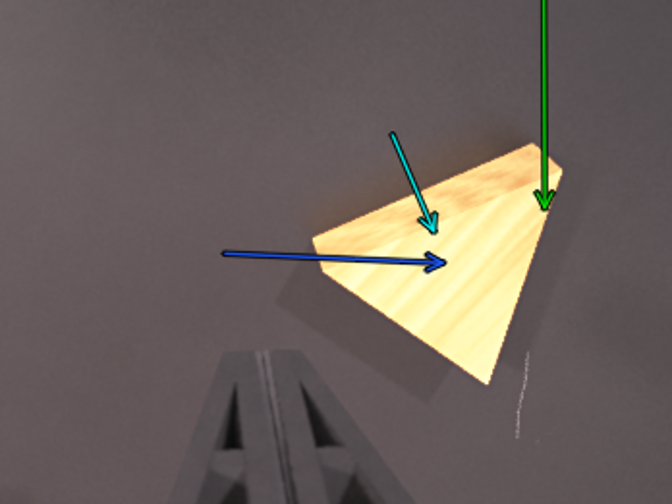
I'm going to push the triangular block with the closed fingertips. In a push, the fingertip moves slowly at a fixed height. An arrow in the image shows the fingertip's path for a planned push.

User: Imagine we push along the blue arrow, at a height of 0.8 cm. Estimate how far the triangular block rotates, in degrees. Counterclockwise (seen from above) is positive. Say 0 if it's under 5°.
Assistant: 0
